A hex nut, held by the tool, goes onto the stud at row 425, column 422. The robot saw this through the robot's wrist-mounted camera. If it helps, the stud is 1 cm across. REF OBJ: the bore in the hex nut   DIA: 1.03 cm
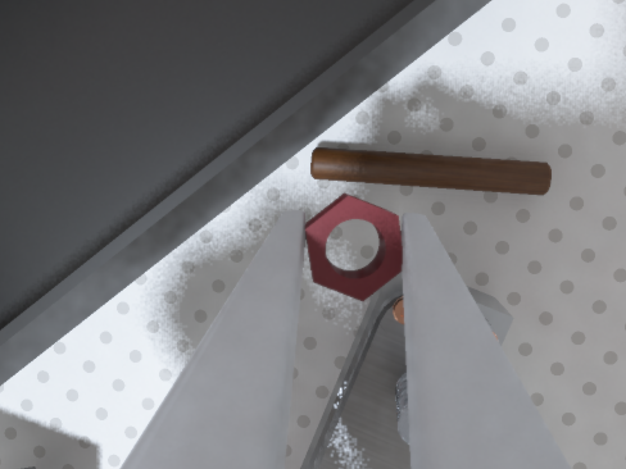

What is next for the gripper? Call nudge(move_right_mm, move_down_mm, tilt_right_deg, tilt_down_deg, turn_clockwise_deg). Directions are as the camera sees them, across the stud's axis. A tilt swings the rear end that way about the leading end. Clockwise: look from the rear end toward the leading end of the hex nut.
nudge(13.8, 36.7, -8, -2, 0)
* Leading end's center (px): x=350, y=242
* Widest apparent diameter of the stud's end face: 49 px
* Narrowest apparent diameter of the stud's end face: 47 px
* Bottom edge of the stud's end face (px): x=422, y=448
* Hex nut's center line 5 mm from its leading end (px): x=353, y=246
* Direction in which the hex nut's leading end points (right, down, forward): [-0.06, -0.12, 0.99]
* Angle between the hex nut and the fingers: 35°
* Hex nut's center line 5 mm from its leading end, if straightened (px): x=349, y=245
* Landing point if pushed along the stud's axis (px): x=352, y=238
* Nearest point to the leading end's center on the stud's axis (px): x=424, y=440
